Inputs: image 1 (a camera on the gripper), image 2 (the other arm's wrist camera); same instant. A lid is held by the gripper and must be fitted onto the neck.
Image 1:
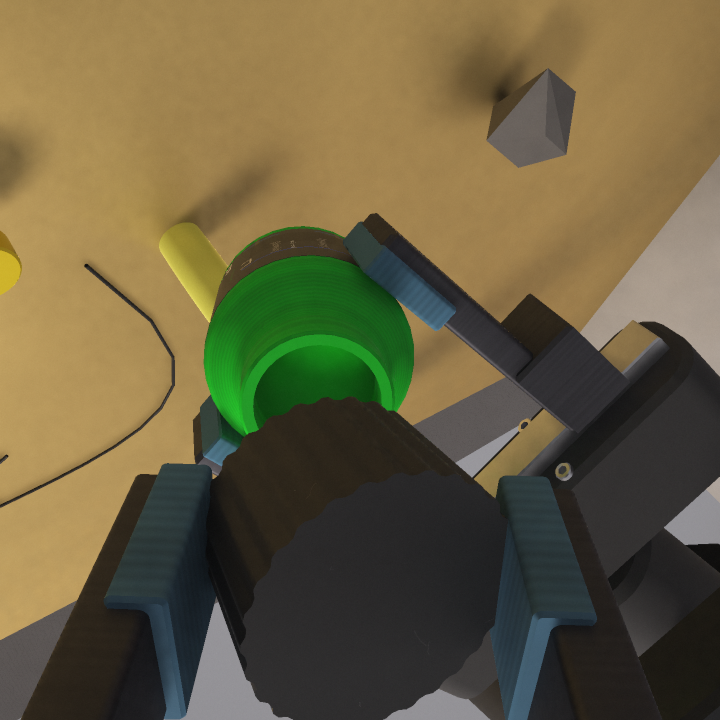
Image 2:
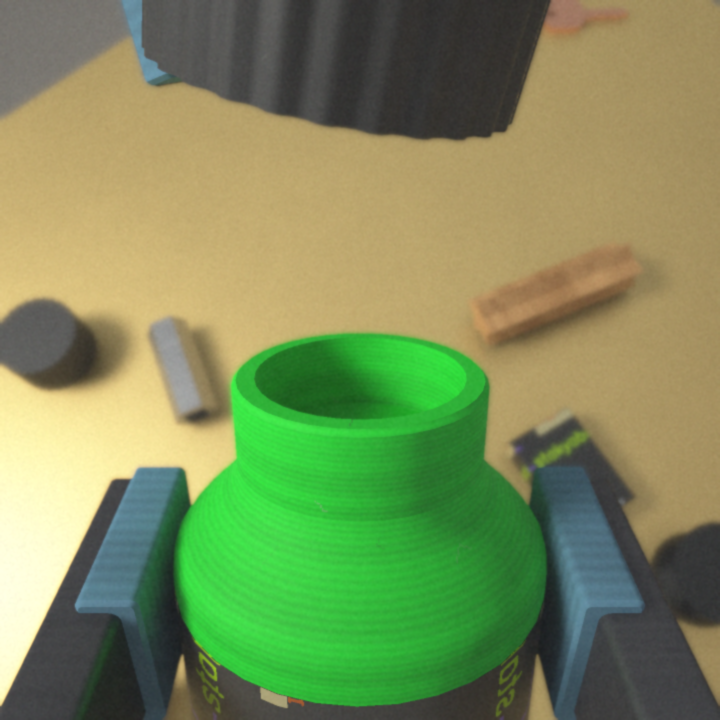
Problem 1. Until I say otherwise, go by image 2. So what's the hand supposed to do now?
Swing the lid's rear end 10.8° to the left and 13.0° further from the camera, pivoting on its leading end. Shift the lid 2.8 mm to the right. Then push it straight on.
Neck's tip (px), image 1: (318, 405)
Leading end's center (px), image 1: (322, 510)
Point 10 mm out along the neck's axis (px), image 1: (322, 428)
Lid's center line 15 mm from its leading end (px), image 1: (363, 569)
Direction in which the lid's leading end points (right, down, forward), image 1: [-0.41, -0.33, 0.85]
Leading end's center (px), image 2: (334, 77)
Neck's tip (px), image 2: (360, 372)
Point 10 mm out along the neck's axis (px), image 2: (360, 291)
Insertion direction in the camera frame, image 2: [0.00, 0.93, 0.36]
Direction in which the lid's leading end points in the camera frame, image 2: [-0.19, 0.81, 0.55]
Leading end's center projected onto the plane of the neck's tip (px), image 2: (337, 373)
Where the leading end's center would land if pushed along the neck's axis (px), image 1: (310, 416)
